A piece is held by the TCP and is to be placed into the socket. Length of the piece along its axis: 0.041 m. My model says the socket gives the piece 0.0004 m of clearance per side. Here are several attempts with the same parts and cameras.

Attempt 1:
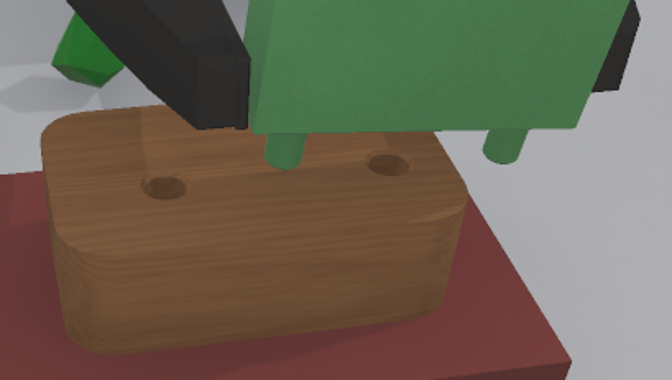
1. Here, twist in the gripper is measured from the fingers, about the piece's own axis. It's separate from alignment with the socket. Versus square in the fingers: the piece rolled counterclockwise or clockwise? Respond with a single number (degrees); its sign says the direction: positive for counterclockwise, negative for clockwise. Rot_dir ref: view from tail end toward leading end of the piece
0
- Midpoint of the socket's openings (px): [279, 173]
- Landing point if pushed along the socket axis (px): [391, 168]

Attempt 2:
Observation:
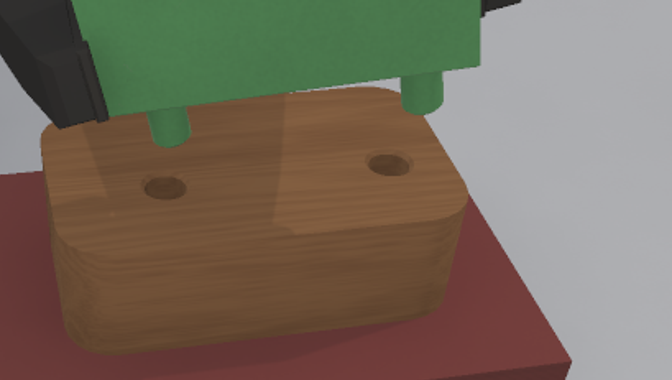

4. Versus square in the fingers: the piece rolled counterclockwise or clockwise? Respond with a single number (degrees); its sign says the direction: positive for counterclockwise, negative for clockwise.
-14

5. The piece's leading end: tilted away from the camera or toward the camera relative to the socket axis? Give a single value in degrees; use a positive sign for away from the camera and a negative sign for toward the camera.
3
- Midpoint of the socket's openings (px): [279, 173]
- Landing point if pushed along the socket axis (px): [287, 195]

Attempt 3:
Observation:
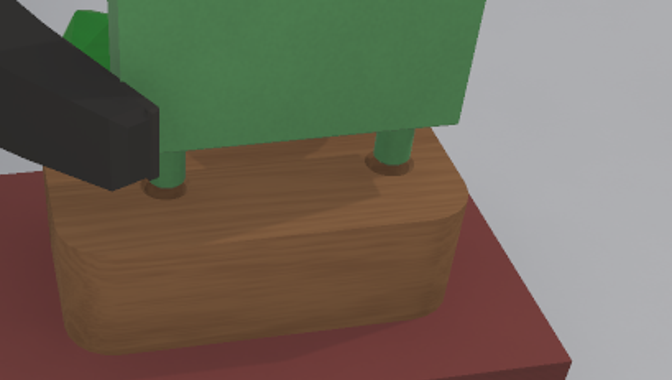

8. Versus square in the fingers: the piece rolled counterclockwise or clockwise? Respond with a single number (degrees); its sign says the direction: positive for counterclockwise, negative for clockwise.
-27

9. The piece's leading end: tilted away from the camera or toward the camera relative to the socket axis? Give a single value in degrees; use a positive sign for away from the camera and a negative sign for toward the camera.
0
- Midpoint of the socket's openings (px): [279, 173]
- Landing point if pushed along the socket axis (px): [280, 173]

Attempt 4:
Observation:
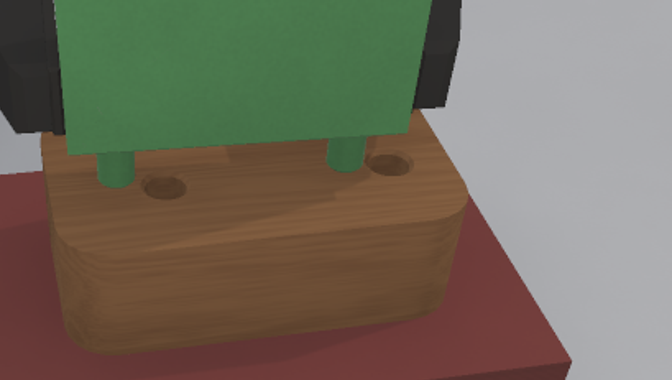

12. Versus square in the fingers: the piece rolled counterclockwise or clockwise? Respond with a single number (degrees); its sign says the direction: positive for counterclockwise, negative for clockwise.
0

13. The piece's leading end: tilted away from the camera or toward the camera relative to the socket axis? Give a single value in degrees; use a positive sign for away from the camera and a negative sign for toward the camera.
0
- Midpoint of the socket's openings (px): [279, 173]
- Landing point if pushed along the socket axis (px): [231, 172]

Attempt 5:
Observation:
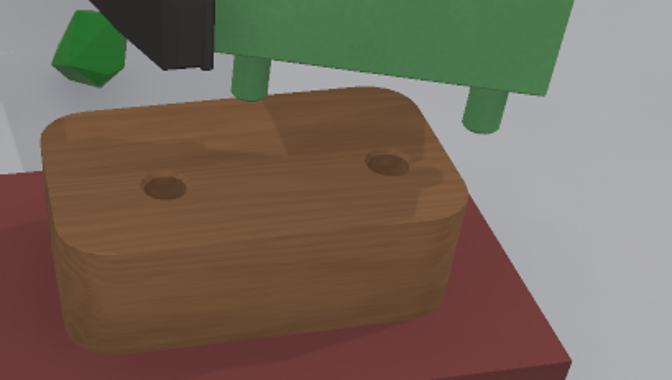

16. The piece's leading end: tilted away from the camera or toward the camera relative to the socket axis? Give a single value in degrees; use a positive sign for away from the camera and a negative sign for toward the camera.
-6
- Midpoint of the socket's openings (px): [279, 173]
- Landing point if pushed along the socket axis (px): [357, 151]

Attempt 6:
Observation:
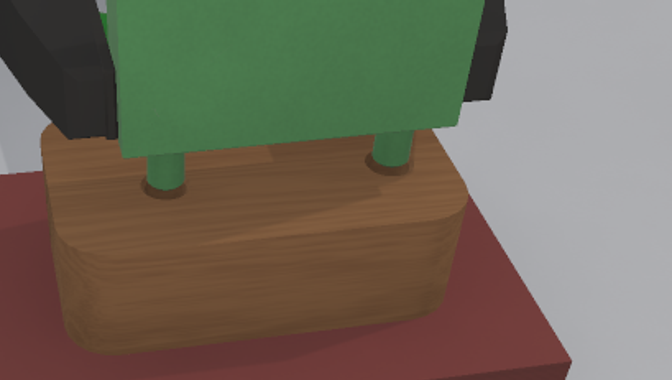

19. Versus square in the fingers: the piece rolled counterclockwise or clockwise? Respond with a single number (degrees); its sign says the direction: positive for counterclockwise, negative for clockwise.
0

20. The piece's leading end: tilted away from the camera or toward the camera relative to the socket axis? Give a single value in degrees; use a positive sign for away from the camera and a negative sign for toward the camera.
0
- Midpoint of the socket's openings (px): [279, 173]
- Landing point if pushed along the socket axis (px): [279, 173]

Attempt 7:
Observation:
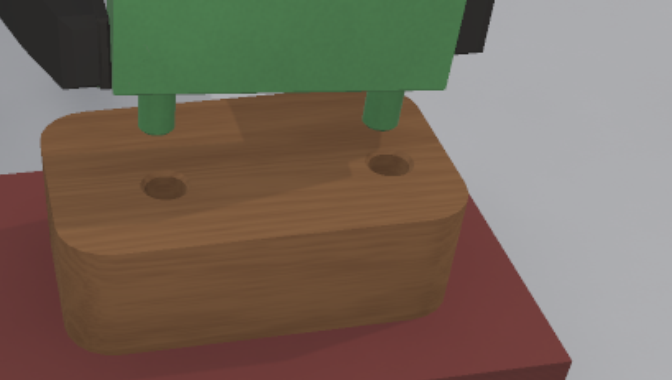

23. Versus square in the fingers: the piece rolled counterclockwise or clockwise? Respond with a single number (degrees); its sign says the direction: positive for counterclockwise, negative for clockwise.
-3

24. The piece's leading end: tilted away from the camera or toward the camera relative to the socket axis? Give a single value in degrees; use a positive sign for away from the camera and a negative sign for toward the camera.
-4
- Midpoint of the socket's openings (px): [279, 173]
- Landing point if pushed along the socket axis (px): [267, 148]

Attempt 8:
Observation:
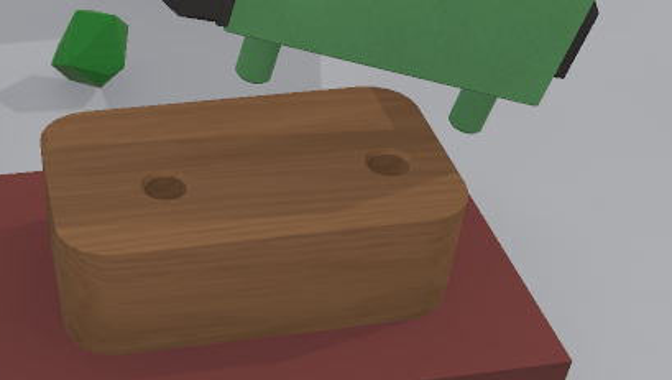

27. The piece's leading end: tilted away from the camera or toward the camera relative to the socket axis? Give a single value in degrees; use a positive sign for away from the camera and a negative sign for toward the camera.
-4
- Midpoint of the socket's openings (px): [279, 173]
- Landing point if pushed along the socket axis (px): [355, 134]
